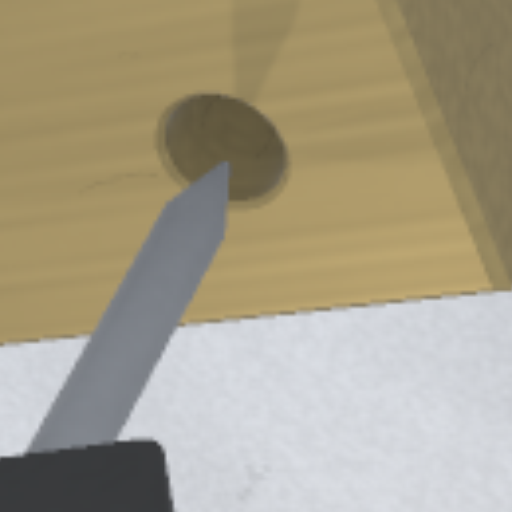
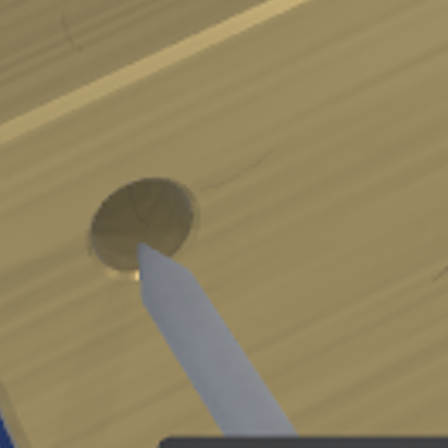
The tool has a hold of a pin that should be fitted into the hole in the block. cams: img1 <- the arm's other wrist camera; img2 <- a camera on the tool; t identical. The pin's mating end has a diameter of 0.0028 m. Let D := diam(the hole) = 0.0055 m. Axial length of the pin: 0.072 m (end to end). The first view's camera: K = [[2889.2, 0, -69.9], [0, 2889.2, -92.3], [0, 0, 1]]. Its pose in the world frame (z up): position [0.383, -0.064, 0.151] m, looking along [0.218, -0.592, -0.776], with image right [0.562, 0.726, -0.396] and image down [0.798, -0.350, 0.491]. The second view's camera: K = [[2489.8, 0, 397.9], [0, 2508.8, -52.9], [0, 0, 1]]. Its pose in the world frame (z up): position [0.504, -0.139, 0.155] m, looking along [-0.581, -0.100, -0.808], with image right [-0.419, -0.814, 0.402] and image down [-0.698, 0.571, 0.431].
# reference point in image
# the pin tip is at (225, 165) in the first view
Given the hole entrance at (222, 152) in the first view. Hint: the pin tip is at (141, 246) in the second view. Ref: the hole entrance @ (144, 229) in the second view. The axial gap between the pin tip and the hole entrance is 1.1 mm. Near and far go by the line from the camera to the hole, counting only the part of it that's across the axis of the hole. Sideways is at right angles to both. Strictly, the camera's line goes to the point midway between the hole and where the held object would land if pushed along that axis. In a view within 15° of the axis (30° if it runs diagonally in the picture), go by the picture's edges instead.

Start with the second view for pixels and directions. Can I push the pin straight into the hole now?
Yes. It's lined up and straight, so guide it straight in.
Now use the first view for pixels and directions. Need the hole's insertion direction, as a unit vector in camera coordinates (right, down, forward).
[0.40, -0.49, 0.78]
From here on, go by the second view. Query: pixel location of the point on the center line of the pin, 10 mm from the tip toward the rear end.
(209, 353)
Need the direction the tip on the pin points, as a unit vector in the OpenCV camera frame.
[-0.41, -0.41, 0.82]
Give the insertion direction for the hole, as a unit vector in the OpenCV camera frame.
[-0.40, -0.43, 0.81]
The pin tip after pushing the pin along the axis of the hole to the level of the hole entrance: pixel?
(133, 234)
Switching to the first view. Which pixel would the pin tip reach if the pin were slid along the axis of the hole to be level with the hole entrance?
(233, 150)
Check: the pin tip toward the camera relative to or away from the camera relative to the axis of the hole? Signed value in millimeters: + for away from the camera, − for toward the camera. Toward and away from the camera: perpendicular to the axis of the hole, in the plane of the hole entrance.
0
